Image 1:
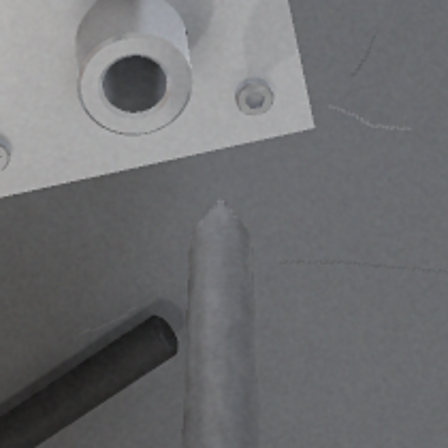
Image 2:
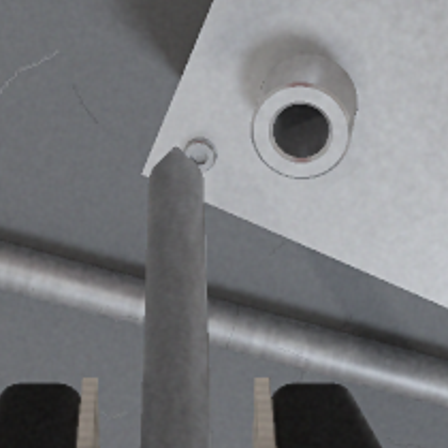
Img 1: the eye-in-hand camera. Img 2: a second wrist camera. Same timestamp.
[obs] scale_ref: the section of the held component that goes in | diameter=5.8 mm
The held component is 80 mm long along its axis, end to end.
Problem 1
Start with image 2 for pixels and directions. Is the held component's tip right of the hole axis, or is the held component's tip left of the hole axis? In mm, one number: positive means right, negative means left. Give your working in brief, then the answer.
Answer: Tip at (176,150), hole at (300,132)
Gap along the axis ≈ 4.9 mm
Pushed straight in, it lands at (182,133)
Its miss has a component of 111.7 px left
Scale that way ≈ 8.95 px/mm
Offset = 111.7 / 8.95 = 12.5 mm
=> -12.5

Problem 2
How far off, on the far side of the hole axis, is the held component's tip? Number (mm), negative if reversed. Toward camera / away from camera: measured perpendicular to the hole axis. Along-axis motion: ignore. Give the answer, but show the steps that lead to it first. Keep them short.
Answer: Image 2: tip at (176,150), hole at (300,132)
Image 1: tip at (220,203), hole at (135,86)
Let g be the gap along the axis, d the offset away from image 2's camera, and s the offset to the right in image 2
s ≈ -12.5 mm
In image 2 it looks 5.0 mm out along the axis: 0.37 g + 0.93 d + 0.08 s = 5.0
In image 1 it looks 12.0 mm out along the axis: 0.48 g - 0.21 d - 0.85 s = 12.0
Solving: g = 4.8 mm, d = 4.5 mm
=> 4.5

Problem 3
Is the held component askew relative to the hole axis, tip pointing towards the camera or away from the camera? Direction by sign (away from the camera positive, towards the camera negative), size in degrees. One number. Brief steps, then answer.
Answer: If it were straight, the held component would be seen about 24° from end-on
It's seen about 22° from end-on
Its back end leans 24 - 22 = 2° towards the camera, so its tip points away from the camera
=> 2

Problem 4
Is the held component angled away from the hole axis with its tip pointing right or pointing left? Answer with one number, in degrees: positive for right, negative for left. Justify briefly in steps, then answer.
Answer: Tip at (176,150)
50 mm back along its center line: (176,371)
If it were straight, that would be at (89,368)
The difference has a component of 83.6 px right
At about 11.56 px/mm, that's 83.6 / 11.56 = 7.2 mm
Its back end leans asin(7.2 / 50) = 8° that way, so its tip points left
=> -8
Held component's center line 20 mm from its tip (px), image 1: (220,304)
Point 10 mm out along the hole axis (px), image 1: (139,138)
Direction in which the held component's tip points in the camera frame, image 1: [0.00, -0.24, 0.97]
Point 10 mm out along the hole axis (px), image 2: (291,167)
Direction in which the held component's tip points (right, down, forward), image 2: [0.00, -0.56, 0.83]
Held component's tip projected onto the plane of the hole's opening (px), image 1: (216,177)
